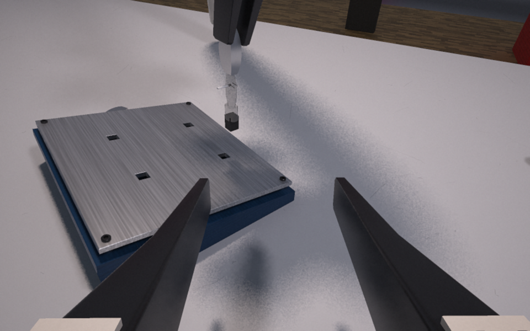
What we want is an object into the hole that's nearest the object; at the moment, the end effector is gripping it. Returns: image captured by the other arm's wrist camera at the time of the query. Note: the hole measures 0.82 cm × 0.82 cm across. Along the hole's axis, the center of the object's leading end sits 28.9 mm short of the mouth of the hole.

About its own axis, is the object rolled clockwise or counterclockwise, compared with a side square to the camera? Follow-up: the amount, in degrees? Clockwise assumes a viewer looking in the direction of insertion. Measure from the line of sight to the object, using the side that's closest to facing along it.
Unclear from this view: somewhere between 4 deg clockwise and 43 deg counterclockwise. I'd look again from closer, or from another side.

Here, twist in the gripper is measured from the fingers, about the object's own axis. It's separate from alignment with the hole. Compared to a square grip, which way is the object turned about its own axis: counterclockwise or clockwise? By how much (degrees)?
Hard to tell from this view: somewhere between 14 deg clockwise and 34 deg counterclockwise. A closer look or another angle would help.

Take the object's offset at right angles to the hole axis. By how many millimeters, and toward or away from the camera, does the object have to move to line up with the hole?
5.6 mm away from the camera.

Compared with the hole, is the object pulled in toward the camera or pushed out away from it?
Pulled in

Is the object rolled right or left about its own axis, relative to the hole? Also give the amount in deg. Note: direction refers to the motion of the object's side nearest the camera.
Unclear from this view: somewhere between 23 deg left and 25 deg right. A closer look or another angle would help.

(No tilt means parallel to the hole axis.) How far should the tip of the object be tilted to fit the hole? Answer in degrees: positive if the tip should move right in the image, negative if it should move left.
-7°

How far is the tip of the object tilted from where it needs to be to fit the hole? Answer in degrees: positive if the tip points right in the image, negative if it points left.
+7°

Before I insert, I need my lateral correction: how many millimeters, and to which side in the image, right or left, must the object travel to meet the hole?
3.7 mm, left

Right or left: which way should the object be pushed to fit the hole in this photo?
It should be pushed to the left.

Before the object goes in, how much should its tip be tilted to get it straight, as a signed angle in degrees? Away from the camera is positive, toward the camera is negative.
-5°

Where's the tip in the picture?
(231, 128)

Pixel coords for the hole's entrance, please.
(223, 155)

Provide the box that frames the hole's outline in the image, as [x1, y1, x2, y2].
[217, 152, 230, 159]

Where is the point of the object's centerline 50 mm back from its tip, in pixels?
(230, 65)

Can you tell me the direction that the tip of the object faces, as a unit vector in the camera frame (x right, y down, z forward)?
[-0.04, 0.80, 0.60]

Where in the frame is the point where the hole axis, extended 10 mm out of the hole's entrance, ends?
(225, 145)

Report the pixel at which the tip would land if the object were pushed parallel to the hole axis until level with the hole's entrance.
(228, 159)

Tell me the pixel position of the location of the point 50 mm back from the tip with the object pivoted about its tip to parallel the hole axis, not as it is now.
(239, 64)

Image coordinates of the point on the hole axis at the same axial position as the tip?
(227, 124)

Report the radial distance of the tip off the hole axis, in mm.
6.7 mm
